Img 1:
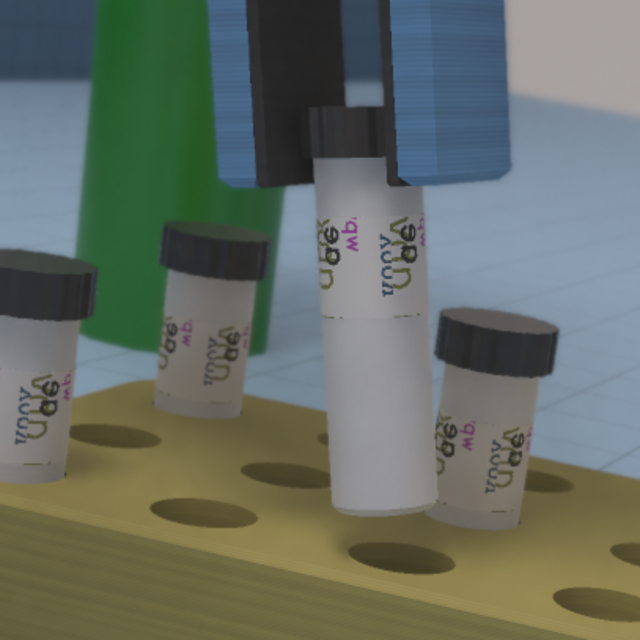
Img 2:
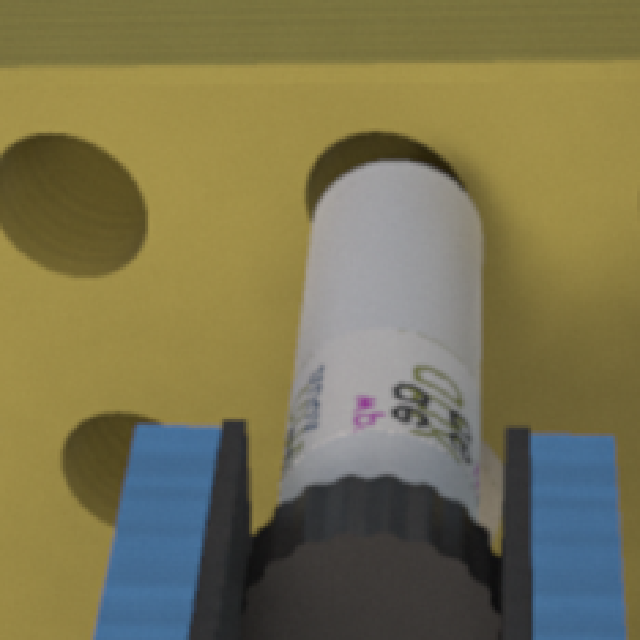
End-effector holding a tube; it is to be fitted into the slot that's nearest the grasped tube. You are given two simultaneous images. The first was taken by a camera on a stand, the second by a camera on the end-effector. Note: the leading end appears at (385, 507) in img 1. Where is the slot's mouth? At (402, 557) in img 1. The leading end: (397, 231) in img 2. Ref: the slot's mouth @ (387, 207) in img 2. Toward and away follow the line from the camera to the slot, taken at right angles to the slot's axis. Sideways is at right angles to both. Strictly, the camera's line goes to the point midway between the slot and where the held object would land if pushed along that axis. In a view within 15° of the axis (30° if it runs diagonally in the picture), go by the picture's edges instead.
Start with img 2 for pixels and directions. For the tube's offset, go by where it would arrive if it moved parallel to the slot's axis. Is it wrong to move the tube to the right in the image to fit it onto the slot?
Yes
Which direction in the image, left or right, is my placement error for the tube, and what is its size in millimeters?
Right, 2 mm
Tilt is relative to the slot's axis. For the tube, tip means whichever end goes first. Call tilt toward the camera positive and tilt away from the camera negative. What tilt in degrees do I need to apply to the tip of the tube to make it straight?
+5°
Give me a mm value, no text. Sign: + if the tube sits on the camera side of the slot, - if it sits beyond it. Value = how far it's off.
3
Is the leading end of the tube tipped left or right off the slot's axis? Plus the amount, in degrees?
10° left
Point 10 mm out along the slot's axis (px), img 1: (411, 489)
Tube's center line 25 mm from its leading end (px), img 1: (376, 329)
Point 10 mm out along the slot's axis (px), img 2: (361, 265)
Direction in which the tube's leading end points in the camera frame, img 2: [0.00, -0.62, 0.78]
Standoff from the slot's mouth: 0.7 cm
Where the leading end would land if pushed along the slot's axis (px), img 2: (415, 190)
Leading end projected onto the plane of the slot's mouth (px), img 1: (378, 556)
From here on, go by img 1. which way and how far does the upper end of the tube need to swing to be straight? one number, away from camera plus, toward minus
-4°
